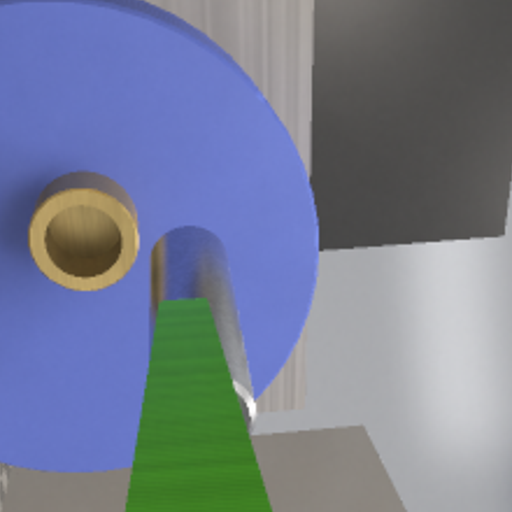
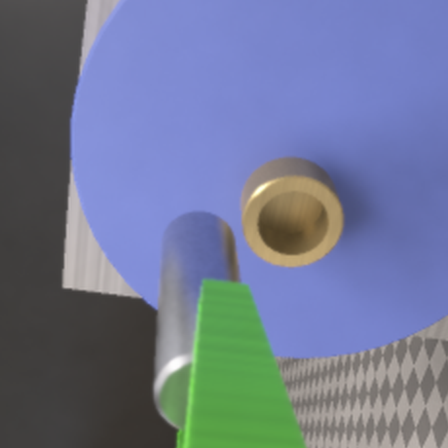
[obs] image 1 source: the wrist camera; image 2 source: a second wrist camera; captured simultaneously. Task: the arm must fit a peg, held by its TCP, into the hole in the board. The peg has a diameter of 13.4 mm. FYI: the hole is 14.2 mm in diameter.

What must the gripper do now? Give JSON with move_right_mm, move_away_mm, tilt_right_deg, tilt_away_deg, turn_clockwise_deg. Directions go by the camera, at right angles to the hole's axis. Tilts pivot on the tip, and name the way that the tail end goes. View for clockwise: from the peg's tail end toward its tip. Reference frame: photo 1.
{"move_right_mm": -18.5, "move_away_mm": 1.6, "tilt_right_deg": 2, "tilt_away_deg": -3, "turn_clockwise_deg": 0}
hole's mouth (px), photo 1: (83, 242)
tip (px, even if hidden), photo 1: (188, 260)
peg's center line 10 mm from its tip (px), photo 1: (191, 287)
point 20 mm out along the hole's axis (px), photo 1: (78, 287)
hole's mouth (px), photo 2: (293, 223)
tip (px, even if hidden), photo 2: (198, 243)
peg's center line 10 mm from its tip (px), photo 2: (199, 269)
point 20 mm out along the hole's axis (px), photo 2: (303, 274)
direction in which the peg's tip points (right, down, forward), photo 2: [-0.06, -0.55, 0.83]
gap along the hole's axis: 1.35 cm
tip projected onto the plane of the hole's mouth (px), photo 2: (199, 211)
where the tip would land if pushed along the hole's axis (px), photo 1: (183, 232)
